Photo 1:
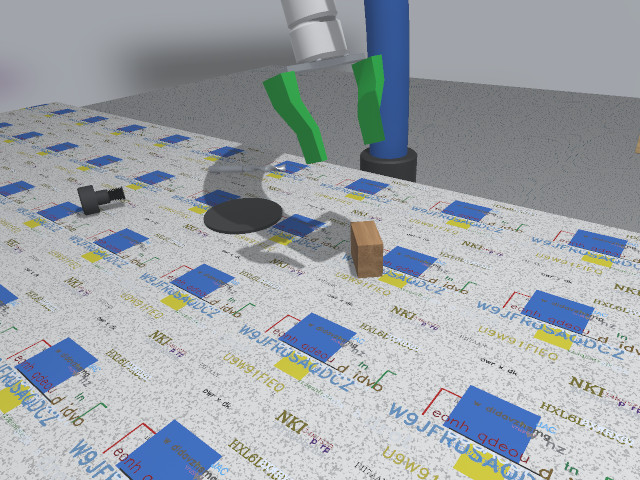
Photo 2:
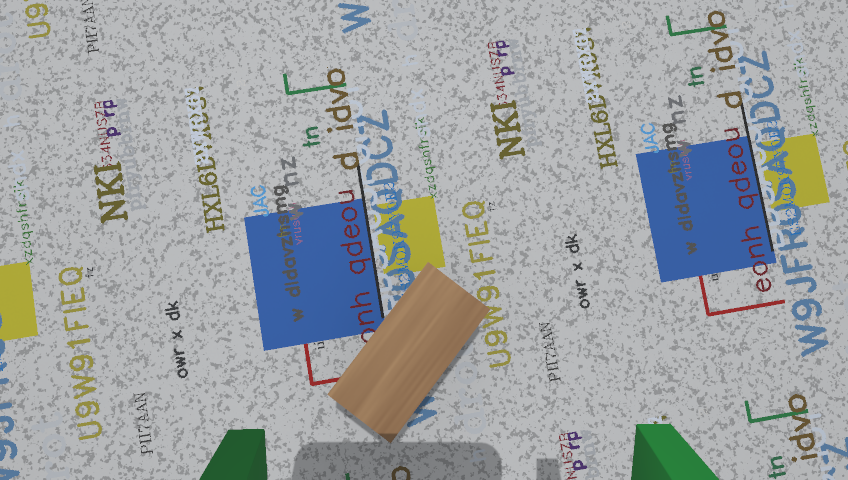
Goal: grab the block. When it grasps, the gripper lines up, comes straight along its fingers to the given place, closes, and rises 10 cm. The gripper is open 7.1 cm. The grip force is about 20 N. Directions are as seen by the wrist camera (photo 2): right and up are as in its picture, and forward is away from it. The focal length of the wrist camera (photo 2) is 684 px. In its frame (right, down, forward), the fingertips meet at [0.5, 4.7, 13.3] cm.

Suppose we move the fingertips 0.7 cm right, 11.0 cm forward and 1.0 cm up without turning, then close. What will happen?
A finger hits the block on the way in.

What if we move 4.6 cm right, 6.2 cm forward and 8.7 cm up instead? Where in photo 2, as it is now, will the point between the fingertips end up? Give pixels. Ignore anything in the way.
[604, 98]
